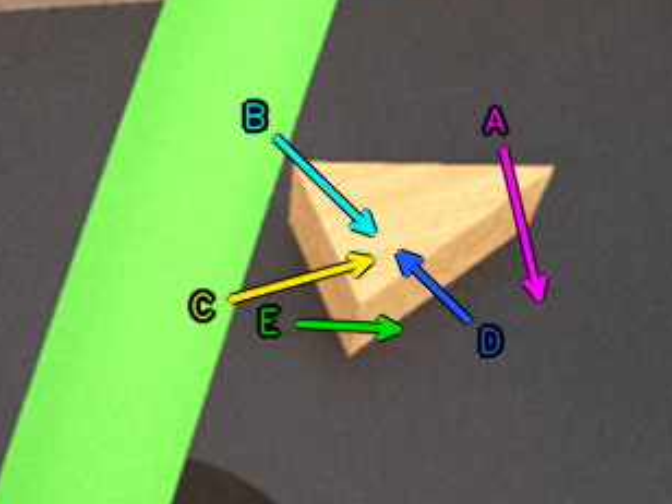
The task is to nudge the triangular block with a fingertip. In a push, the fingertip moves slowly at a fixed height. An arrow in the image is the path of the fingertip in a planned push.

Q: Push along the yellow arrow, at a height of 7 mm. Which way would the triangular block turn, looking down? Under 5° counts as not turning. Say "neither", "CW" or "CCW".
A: neither
